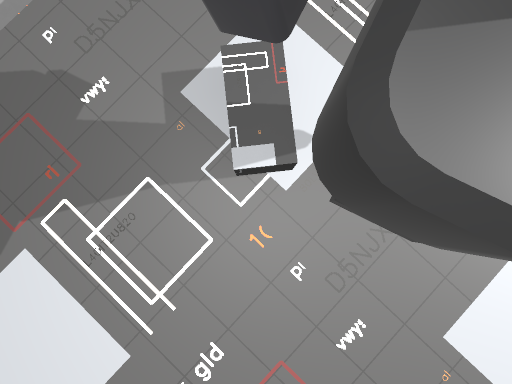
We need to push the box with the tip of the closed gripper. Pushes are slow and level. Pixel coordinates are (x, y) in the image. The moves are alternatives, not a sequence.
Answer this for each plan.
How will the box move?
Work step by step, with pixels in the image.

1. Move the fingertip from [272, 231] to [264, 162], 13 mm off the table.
Center of mass: [258, 111]
The line of the push goes through the center of mass.
That leaves almost no lever to turn it.
Answer: It slides along with almost no turn.

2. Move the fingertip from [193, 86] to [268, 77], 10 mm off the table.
Center of mass: [258, 111]
Looking along the push, its line passes 22 mm left of the center of mass.
Pushing on the left turns it clockwise.
Answer: It slides, and turns clockwise by about 40° (seen from above).
